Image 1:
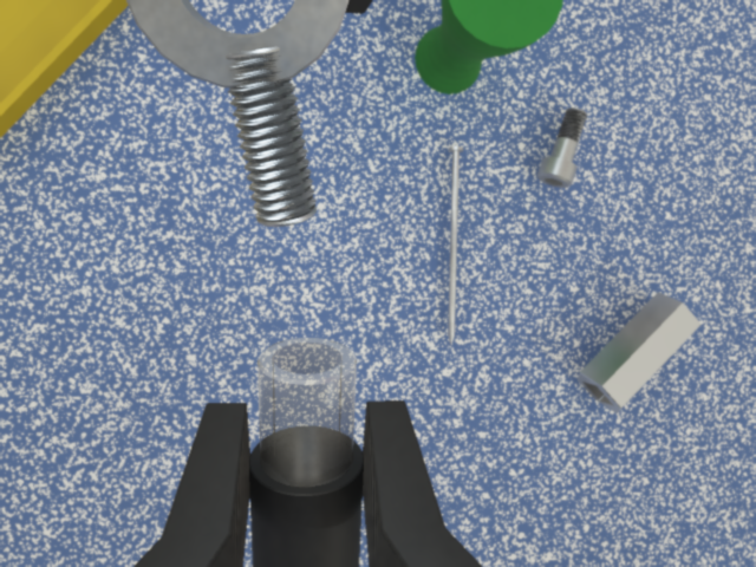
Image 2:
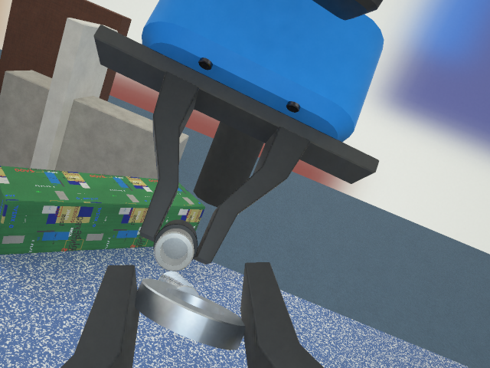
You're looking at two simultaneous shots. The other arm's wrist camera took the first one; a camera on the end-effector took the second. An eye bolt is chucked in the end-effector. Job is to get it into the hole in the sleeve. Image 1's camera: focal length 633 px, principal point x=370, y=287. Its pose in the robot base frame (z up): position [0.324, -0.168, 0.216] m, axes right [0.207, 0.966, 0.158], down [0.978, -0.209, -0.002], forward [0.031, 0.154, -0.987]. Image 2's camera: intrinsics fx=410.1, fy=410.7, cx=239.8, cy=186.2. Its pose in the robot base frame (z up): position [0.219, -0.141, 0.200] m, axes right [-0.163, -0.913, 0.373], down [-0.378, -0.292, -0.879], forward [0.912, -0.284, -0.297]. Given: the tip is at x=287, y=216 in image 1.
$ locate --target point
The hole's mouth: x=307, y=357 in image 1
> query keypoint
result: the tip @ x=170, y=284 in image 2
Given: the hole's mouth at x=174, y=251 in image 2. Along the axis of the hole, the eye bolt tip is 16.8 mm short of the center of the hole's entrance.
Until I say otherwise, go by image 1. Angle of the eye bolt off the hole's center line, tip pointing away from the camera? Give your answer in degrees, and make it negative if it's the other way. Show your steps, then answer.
If it were straight, the eye bolt would be seen about 75° from end-on
It's seen about 71° from end-on
Its rear end leans 75 - 71 = 4° nearer to the camera, so its tip points further from the camera
Answer: 4
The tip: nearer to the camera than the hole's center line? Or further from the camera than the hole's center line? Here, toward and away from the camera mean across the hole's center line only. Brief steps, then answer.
Tip at x=287, y=216, hole at x=307, y=357
Gap along the axis ≈ 16.8 mm
Pushed straight in, it lands at x=288, y=336
Its miss has a component of 21.4 px further from the camera
Scale that way ≈ 3.37 px/mm
Offset = 21.4 / 3.37 = 6.4 mm
Answer: Further
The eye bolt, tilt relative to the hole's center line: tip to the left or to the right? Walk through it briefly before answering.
Tip at x=287, y=216
20 mm back along its center line: x=254, y=50
If it were straight, that would be at x=286, y=47
The difference has a component of 31.5 px to the left
At about 8.87 px/mm, that's 31.5 / 8.87 = 3.6 mm
Its rear end leans asin(3.6 / 20) = 10° that way, so its tip points to the right
Answer: Right
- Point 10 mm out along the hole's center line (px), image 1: x=307, y=284
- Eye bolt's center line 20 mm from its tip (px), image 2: x=183, y=302
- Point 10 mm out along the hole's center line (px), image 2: x=172, y=256
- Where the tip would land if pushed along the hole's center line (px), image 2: x=173, y=273
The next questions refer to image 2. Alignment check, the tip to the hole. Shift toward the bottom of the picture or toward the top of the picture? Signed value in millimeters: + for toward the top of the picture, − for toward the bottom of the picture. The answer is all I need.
6.8
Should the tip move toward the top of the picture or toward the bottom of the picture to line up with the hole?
Up
